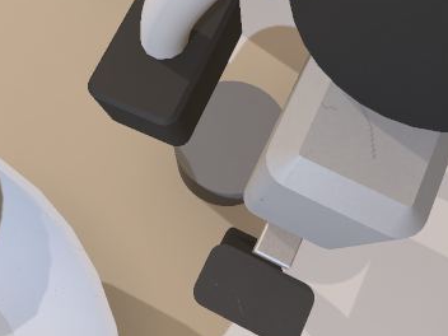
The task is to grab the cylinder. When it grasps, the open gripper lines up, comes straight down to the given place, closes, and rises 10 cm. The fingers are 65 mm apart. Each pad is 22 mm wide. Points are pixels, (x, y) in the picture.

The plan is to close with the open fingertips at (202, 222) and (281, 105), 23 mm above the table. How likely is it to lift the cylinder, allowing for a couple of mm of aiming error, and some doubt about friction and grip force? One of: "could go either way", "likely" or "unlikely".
likely
